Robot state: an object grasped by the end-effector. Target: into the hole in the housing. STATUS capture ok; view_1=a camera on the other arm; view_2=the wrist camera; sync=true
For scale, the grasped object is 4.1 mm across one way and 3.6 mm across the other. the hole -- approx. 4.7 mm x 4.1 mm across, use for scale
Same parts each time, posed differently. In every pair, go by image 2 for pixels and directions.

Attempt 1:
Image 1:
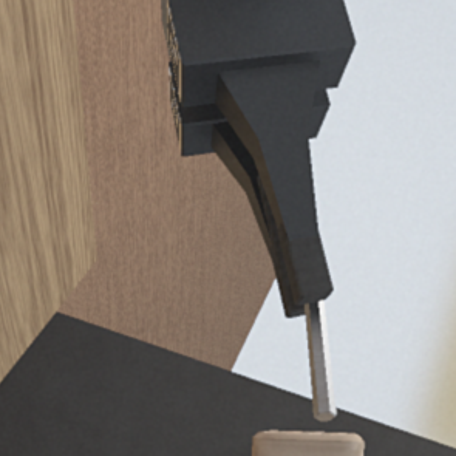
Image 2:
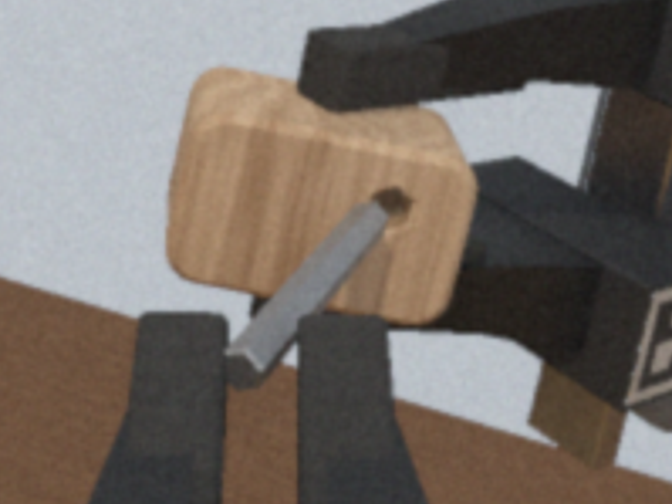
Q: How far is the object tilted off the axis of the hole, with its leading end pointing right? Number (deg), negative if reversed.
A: 25

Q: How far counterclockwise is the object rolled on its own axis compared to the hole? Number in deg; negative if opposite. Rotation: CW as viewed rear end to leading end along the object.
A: -1
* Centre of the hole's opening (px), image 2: (391, 210)
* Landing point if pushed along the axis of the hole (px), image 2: (367, 206)

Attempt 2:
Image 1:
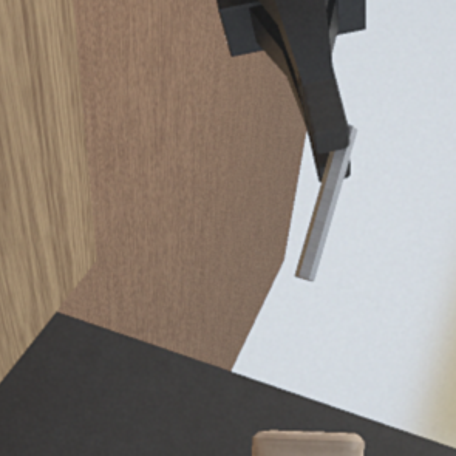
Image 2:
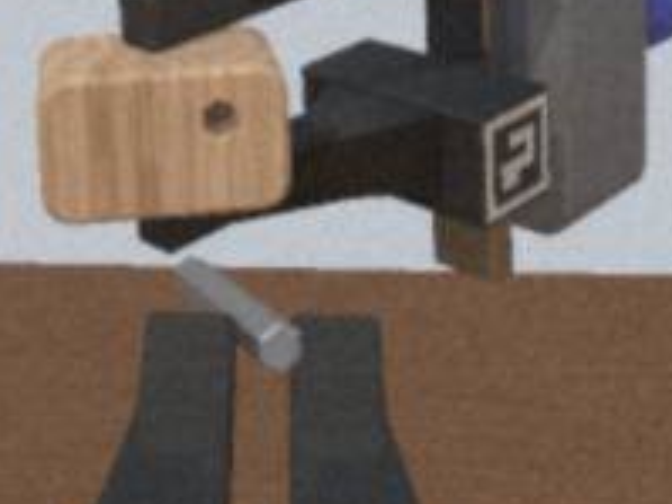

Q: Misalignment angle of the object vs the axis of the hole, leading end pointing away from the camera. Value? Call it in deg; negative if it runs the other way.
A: 13

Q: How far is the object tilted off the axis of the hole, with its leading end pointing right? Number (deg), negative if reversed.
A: -12

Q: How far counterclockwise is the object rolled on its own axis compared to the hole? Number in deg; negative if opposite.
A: 2
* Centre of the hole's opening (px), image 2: (219, 120)
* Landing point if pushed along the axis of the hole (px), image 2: (171, 164)

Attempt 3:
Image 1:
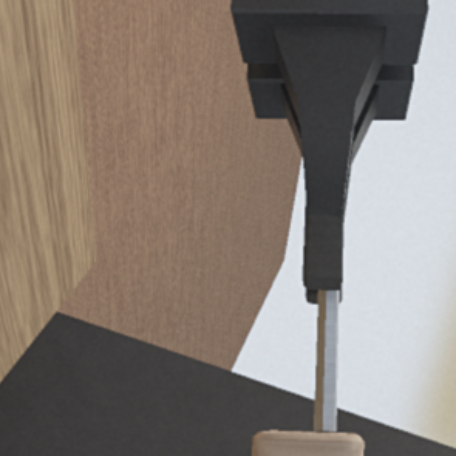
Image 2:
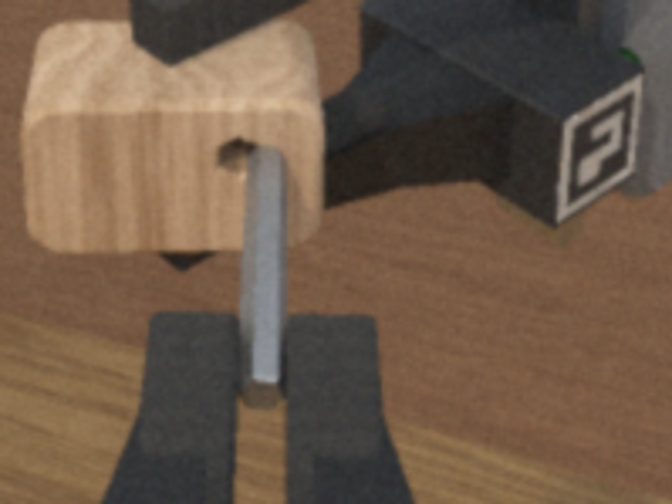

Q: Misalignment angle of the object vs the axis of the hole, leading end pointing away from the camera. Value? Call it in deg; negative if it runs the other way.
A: 0

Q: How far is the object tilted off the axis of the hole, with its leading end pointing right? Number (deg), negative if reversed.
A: 3

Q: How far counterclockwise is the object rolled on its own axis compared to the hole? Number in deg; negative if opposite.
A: 20
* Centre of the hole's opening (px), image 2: (239, 158)
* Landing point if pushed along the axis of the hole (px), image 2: (266, 158)

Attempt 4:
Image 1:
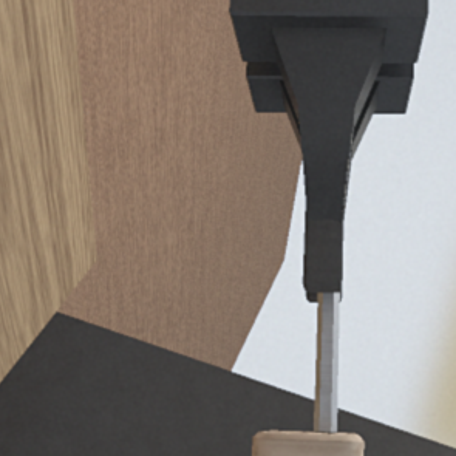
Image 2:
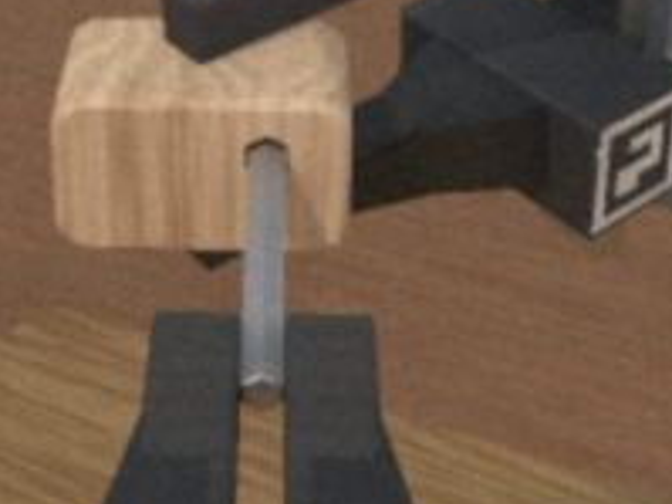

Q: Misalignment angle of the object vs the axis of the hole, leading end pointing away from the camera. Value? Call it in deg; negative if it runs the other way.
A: 0

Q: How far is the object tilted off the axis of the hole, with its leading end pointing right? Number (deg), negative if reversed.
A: 0

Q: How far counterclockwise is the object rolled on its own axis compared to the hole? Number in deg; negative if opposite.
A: 0
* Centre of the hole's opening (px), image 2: (266, 158)
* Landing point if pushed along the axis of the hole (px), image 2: (266, 158)

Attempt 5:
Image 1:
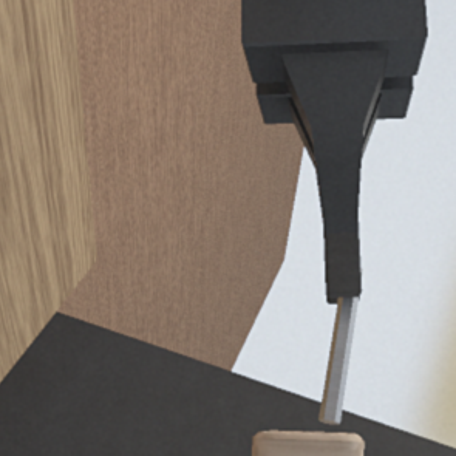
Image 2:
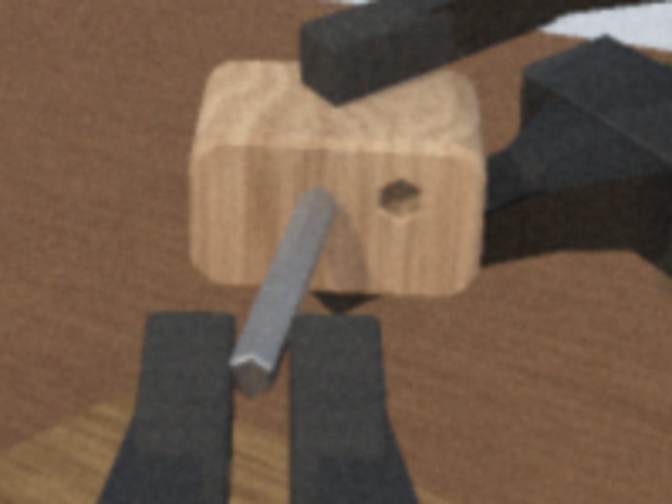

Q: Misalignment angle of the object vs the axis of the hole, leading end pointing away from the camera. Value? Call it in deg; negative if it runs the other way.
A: 8

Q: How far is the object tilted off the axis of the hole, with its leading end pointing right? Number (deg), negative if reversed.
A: 8

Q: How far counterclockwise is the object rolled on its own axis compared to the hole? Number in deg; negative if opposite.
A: 0
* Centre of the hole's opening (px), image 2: (400, 201)
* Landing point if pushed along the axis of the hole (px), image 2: (319, 192)

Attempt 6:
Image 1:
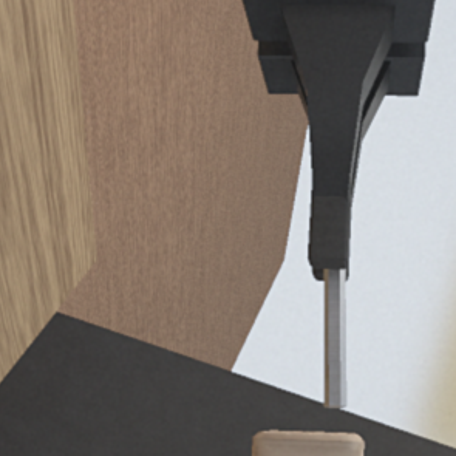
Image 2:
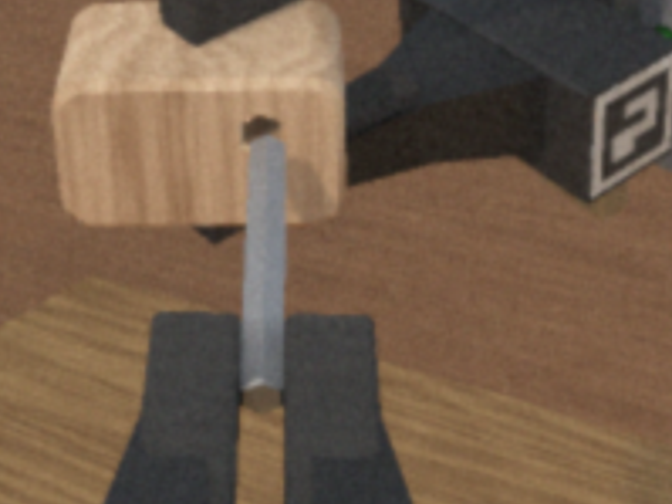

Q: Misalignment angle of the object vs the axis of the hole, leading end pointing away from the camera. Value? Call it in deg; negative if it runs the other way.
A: -2

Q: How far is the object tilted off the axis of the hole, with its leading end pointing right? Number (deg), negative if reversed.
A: 0

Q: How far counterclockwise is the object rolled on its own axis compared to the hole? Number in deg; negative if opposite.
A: -2
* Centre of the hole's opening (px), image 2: (262, 136)
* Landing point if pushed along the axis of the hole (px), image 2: (268, 122)
